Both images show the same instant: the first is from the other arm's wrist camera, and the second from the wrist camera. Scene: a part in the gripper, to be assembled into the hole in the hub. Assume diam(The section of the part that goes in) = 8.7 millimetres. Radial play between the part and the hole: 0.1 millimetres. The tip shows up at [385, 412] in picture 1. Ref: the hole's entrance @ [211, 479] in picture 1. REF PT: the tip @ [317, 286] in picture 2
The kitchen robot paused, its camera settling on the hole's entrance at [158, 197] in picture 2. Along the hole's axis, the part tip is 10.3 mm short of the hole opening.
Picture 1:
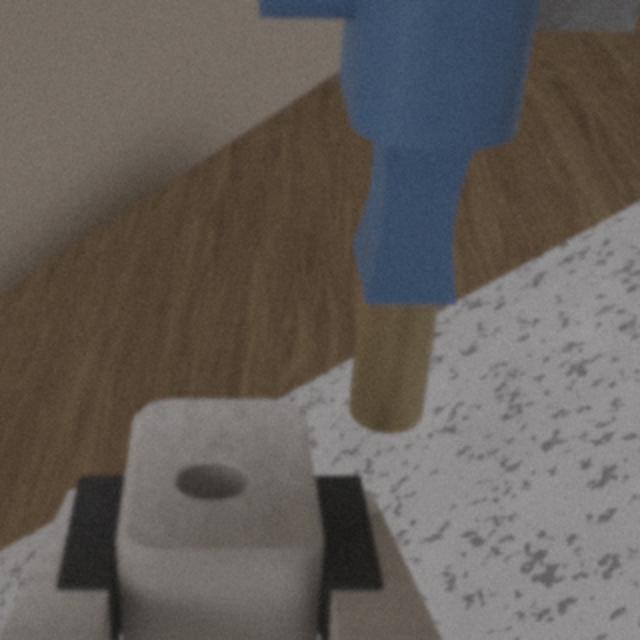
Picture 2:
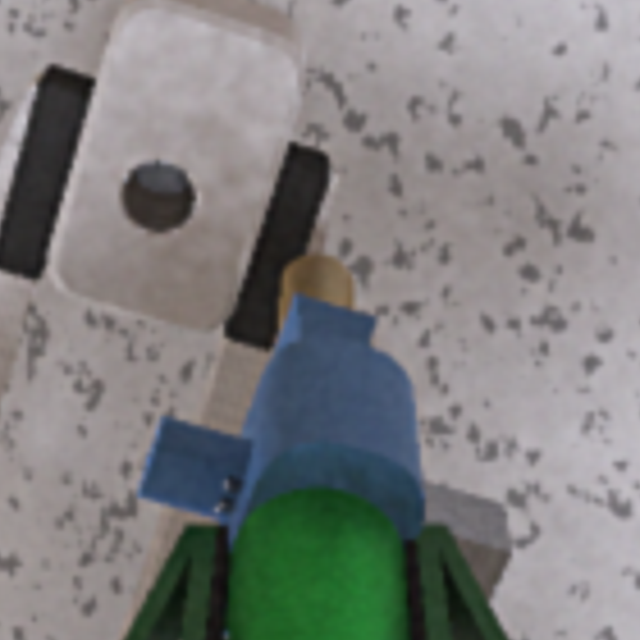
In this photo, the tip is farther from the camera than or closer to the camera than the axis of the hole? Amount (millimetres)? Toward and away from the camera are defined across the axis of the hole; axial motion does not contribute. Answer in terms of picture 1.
0.1 mm closer

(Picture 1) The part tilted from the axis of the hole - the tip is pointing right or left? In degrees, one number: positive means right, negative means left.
-1

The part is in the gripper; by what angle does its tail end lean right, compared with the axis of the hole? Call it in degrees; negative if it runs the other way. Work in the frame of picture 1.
1

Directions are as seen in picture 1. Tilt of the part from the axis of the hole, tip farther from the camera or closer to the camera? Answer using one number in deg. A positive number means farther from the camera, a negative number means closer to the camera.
8

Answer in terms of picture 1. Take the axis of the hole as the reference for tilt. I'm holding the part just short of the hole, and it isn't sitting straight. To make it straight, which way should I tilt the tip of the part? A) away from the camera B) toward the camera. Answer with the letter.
B

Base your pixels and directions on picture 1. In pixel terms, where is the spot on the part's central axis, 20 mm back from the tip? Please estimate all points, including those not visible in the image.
[403, 261]

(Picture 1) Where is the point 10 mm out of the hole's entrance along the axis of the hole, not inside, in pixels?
[211, 407]

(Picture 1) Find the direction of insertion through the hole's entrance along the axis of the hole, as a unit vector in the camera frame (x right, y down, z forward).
[0.00, 0.88, 0.48]

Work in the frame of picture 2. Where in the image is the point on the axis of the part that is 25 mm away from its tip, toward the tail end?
[317, 386]

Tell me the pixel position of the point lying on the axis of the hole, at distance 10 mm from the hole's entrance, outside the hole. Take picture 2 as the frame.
[154, 220]

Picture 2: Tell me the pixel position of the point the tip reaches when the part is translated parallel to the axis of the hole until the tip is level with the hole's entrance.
[314, 260]

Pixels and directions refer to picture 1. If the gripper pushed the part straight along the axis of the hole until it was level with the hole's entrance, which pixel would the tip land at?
[379, 486]

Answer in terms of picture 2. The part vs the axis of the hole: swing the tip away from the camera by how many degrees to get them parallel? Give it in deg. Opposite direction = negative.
8

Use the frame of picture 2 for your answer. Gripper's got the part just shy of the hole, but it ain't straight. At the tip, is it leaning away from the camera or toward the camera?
Toward
